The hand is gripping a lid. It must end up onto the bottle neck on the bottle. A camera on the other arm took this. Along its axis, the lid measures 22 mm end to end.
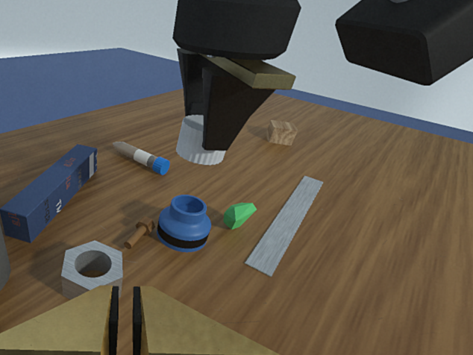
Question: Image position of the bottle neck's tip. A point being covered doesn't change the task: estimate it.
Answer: [188, 204]
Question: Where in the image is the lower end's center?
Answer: [199, 153]
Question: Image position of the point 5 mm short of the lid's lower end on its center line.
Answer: [201, 147]
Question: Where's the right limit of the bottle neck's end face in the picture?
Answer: [206, 208]
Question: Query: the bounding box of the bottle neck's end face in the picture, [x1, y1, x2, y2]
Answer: [171, 194, 206, 214]
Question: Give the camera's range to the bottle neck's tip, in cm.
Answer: 24.1 cm
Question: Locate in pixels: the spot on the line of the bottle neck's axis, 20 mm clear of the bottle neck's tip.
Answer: [194, 182]
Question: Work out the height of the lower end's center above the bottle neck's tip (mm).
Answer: 41.8
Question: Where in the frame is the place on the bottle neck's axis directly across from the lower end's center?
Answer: [200, 156]
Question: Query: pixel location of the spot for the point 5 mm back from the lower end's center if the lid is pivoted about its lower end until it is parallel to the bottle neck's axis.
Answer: [200, 147]
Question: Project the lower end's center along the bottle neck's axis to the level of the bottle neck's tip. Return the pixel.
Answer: [187, 201]
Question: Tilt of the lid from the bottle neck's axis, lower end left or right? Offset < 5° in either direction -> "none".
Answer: none
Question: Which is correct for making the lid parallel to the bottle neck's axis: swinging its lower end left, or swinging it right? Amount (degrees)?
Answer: 2° right
